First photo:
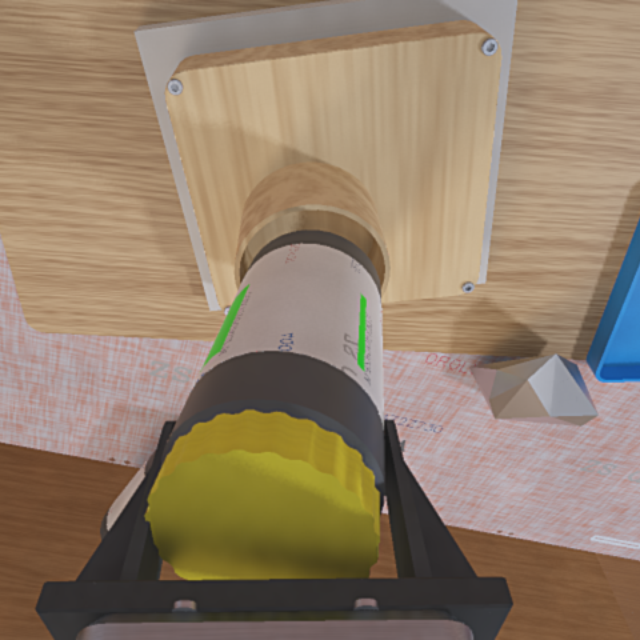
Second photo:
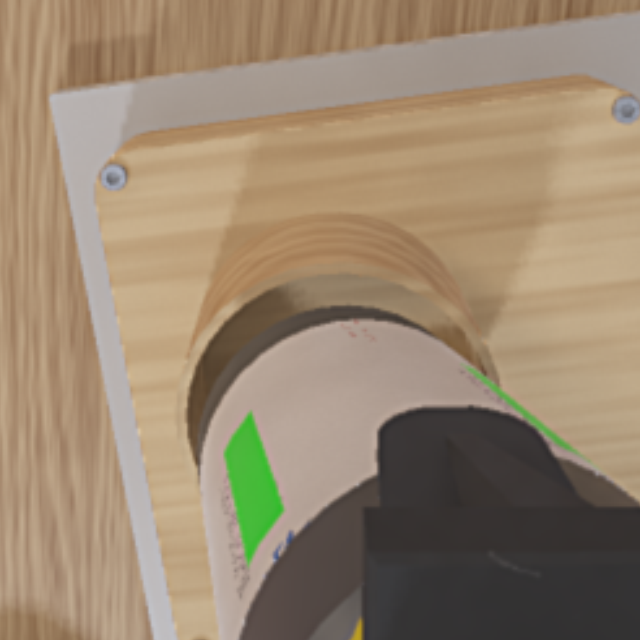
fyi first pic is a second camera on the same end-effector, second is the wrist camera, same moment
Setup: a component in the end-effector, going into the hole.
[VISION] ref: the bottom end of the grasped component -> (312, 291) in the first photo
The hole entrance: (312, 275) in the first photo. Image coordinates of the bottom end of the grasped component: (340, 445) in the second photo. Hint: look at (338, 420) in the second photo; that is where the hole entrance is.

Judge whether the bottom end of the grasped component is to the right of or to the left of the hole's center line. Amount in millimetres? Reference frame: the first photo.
0.2 mm left
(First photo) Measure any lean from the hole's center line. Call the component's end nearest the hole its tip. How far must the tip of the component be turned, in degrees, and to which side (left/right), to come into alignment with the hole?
7 degrees, left
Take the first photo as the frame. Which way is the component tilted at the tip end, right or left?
Right
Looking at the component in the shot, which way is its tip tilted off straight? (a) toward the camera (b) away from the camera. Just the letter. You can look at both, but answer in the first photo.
b
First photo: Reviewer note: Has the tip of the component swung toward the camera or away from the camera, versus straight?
The tip has swung 9° away from the camera.
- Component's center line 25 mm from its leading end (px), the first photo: (306, 323)
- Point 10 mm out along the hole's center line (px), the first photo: (313, 289)
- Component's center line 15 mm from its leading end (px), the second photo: (355, 472)
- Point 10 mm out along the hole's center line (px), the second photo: (340, 442)
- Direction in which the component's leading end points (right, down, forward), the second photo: [-0.12, -0.14, 0.98]
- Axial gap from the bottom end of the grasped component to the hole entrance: 11.4 mm
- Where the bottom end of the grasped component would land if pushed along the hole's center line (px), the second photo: (338, 419)
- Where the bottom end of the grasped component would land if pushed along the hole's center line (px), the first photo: (311, 275)
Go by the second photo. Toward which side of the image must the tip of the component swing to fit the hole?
Right
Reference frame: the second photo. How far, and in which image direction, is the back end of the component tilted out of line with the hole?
9° to the right
